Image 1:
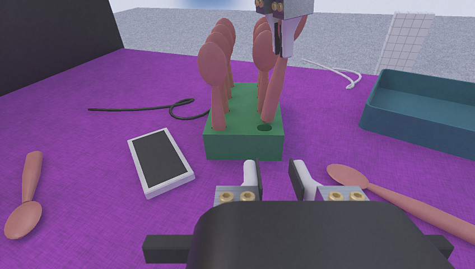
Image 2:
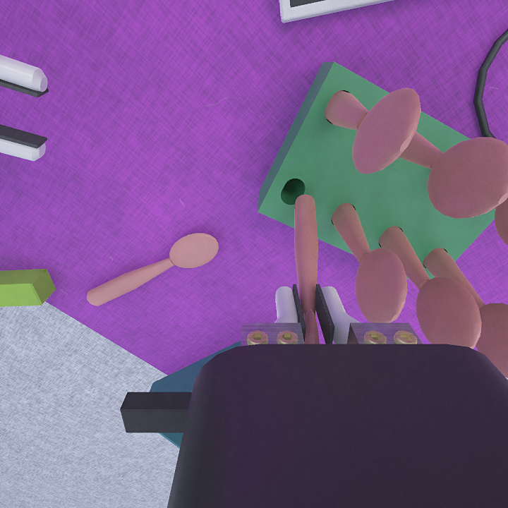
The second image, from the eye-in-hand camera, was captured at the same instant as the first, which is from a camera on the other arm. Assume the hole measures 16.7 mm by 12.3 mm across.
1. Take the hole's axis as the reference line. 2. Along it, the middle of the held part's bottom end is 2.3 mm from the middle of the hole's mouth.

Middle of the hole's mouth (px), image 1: (264, 127)
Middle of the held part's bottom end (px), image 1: (266, 121)
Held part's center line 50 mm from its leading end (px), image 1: (277, 80)
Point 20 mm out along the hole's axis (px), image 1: (265, 112)
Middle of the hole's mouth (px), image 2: (292, 191)
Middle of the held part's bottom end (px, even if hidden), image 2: (304, 202)
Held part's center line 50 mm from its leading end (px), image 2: (306, 257)
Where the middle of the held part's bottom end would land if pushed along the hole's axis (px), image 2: (304, 201)
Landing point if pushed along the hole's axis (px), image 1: (266, 123)
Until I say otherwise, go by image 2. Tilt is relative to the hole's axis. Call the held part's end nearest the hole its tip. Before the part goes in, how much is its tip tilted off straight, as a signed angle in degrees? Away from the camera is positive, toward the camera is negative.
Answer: -8°
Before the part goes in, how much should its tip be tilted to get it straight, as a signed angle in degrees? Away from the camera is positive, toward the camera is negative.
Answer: +8°
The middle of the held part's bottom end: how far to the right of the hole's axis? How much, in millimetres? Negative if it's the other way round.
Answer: 5.1
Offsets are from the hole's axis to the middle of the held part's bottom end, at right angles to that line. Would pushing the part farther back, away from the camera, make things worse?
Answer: Yes
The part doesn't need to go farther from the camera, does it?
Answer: No, it doesn't.
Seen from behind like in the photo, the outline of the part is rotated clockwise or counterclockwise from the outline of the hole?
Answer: counterclockwise
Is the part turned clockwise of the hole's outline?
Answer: No.
